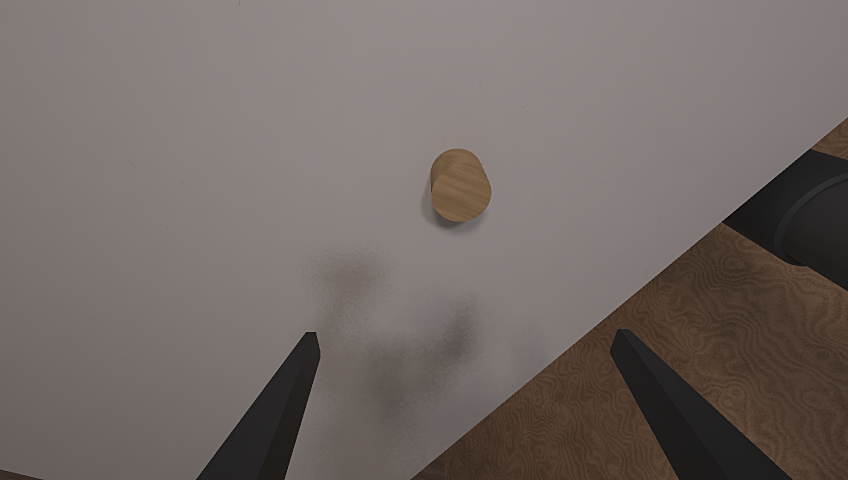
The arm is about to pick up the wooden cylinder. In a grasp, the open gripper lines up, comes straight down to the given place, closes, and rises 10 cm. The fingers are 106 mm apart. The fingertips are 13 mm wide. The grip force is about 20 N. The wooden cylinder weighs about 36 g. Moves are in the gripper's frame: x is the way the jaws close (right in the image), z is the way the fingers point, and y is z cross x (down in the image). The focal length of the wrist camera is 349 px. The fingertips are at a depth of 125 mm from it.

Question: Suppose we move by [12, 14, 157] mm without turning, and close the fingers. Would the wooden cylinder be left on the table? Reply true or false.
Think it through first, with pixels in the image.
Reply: Open fingertips: [390, 200] and [528, 198]
Their height above the table: 25 mm
Way in: clear.
The fingers overlap it by 17 mm from their tips.
Width at the pads: 41 mm
Once gripped, the pads press on it about 10° from head-on.
Weight: about 36 g
Center of mass: [458, 183], 11 mm horizontally from the middle of where it's gripped
The pads can hold that.
Answer: false
